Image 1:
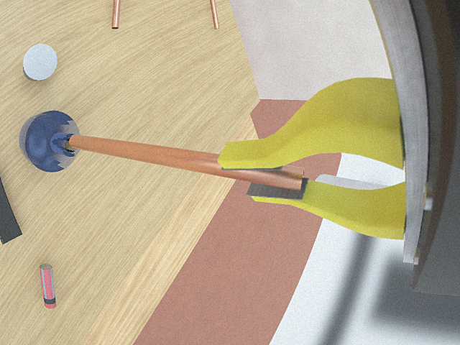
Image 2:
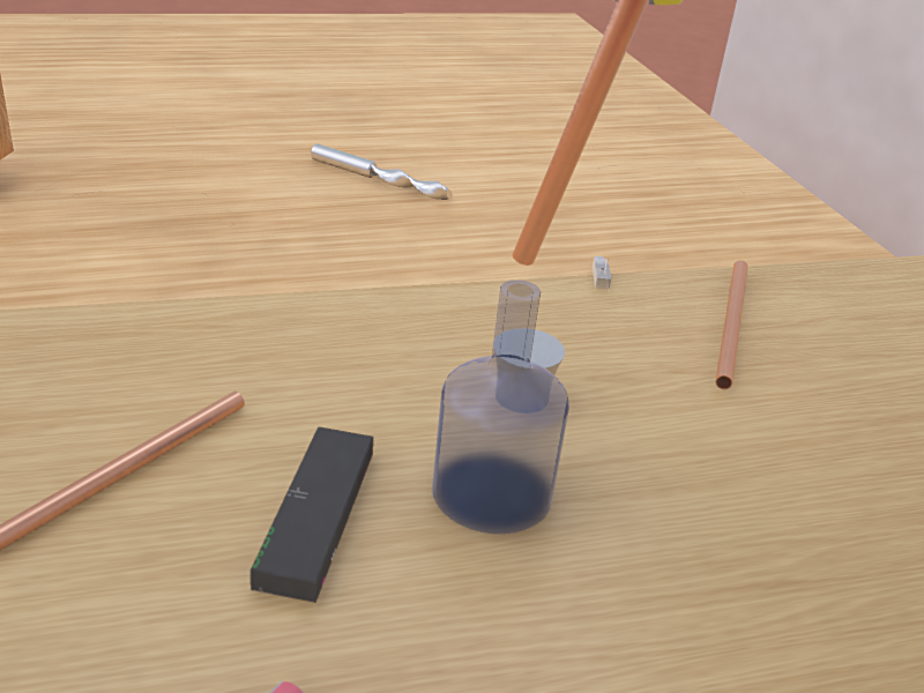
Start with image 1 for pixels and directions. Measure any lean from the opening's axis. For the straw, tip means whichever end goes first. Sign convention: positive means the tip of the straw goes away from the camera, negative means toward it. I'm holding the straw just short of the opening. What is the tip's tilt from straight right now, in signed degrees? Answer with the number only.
-14
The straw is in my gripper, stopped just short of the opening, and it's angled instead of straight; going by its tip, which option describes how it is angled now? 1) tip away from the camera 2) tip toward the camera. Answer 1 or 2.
2
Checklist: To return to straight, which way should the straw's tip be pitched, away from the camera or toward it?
The tip should be pitched 14° away from the camera.
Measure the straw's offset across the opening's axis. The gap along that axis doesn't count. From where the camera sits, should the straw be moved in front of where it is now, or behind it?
behind
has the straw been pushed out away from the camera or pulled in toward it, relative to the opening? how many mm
pulled in toward the camera, 2 mm
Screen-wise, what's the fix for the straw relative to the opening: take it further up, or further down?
Take it further down on the screen.
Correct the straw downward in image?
Yes
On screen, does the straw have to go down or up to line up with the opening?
Down
